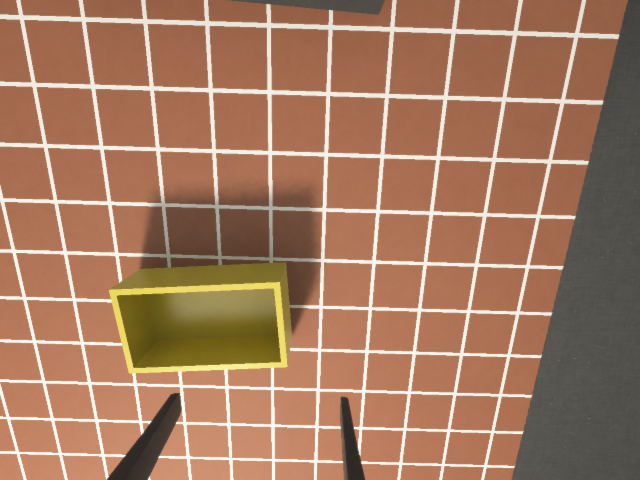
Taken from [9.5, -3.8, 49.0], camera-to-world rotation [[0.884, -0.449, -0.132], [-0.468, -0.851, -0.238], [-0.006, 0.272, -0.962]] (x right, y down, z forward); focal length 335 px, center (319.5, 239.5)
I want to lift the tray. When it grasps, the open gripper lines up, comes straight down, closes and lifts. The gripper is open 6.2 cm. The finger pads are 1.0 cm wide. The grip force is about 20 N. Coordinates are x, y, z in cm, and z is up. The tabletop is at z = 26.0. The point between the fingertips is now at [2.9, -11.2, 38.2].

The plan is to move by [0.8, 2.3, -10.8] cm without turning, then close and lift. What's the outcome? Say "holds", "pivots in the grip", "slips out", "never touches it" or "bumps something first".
never touches it

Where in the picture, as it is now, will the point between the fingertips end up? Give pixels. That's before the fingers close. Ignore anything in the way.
[281, 256]
